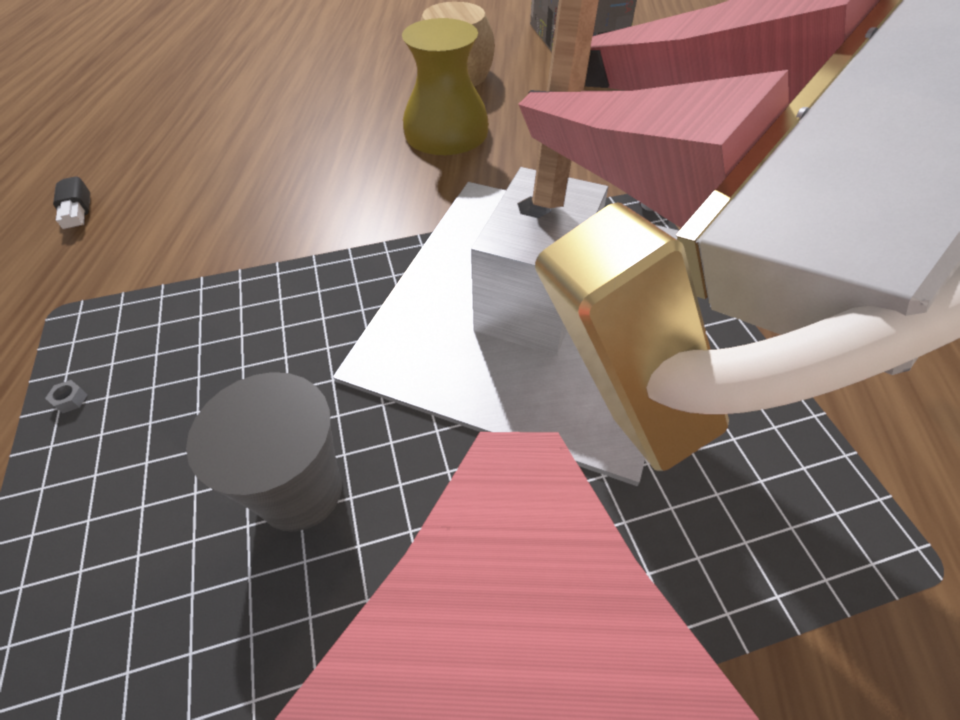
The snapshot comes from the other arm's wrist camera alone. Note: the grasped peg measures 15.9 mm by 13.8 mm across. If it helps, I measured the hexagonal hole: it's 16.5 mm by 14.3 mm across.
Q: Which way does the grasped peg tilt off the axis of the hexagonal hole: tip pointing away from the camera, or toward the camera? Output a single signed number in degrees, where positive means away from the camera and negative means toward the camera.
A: -20
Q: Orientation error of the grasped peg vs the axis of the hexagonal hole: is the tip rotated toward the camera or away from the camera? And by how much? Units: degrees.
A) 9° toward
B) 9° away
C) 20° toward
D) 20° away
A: C
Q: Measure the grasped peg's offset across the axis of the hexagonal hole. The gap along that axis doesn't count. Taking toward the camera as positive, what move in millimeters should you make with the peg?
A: -2.5 mm
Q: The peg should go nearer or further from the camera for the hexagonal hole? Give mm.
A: Further, 2.5 mm.
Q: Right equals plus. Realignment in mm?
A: -6.1 mm
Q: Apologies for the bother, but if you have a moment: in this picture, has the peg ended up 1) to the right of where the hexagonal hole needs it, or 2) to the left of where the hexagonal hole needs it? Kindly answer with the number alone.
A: 1
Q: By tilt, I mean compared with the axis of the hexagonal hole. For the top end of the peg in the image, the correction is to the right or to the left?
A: left
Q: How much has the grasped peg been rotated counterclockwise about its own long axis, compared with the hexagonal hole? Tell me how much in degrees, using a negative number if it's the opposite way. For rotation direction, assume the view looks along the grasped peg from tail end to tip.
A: -8
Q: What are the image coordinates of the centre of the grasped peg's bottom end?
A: [547, 203]
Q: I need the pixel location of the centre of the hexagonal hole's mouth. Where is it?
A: [534, 207]
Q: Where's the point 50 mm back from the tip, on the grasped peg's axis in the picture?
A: [566, 81]
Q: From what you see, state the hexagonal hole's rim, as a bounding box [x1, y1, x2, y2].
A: [517, 196, 550, 217]
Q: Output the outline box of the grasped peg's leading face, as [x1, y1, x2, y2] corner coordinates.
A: [532, 198, 563, 208]
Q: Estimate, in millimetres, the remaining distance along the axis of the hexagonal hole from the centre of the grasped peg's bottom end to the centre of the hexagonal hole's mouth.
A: 4.6 mm
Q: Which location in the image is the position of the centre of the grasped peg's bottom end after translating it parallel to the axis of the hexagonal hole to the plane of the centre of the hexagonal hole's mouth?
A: [546, 211]
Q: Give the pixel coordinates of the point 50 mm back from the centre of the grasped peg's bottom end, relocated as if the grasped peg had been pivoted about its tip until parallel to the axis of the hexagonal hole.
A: [559, 94]
